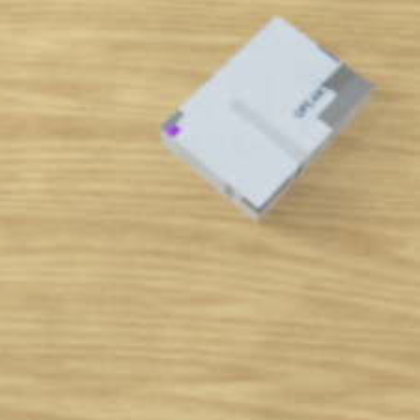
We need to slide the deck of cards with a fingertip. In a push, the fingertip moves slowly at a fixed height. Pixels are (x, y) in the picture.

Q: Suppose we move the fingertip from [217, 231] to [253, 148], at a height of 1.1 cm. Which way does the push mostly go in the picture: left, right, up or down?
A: up

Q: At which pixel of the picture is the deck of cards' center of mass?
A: [267, 114]

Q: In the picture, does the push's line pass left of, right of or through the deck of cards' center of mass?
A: Through it

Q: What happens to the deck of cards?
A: It slides along with almost no turn.
